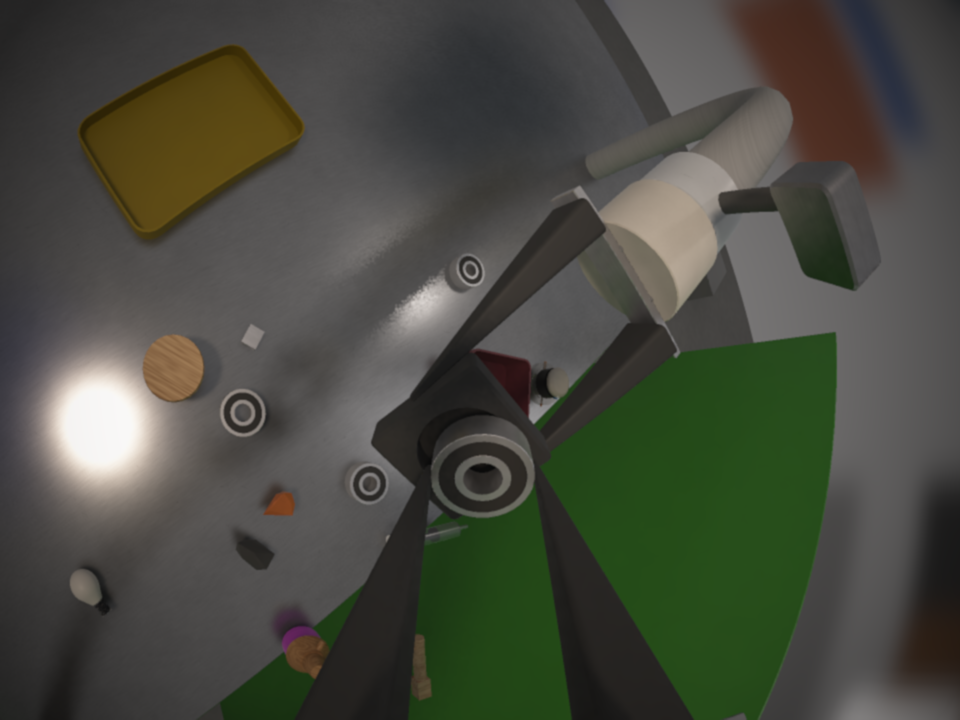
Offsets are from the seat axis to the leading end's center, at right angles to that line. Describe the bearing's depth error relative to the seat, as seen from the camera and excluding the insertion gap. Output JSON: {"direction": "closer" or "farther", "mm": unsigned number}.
{"direction": "farther", "mm": 3}
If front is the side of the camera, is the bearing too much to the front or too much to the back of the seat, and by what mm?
Too much to the back, 3 mm.
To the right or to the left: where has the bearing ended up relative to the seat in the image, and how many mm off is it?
To the right, 7 mm
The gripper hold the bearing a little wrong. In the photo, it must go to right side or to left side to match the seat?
Left side
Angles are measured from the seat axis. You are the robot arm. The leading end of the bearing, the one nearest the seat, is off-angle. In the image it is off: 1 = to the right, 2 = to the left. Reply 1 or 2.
1
